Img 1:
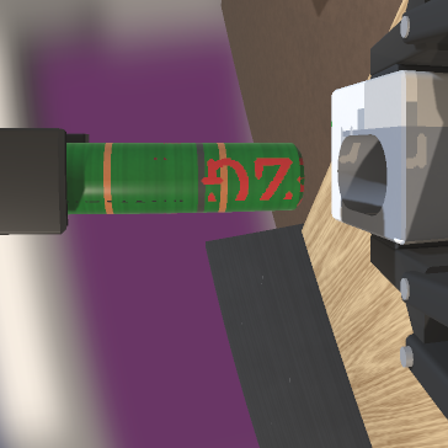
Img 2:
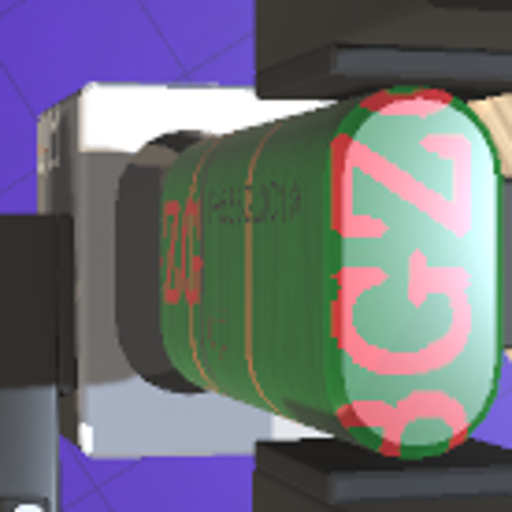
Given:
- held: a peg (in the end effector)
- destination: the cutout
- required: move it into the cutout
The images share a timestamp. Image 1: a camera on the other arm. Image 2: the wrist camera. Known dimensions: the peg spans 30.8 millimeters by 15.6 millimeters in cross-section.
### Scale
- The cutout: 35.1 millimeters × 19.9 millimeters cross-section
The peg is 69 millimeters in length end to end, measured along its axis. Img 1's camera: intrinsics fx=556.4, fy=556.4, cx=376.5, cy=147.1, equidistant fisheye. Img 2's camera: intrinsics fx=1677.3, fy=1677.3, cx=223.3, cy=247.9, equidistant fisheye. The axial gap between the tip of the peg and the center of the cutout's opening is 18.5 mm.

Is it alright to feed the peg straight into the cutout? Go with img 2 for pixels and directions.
Yes. It's lined up and straight, so push it straight in.
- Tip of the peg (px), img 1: (289, 175)
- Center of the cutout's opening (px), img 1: (359, 173)
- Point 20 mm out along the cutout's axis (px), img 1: (283, 175)
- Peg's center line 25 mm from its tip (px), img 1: (187, 176)
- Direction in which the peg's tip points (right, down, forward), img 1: [0.92, 0.00, 0.39]
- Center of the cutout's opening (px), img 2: (190, 262)
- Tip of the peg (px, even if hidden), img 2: (222, 263)
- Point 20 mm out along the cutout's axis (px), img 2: (225, 263)
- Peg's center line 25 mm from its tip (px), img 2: (277, 266)
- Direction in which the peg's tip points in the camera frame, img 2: [-0.23, 0.00, 0.97]
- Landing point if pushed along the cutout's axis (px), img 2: (190, 262)
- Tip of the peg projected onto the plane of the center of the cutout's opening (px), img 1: (359, 173)
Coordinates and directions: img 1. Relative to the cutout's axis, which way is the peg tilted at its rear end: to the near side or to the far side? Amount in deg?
0°
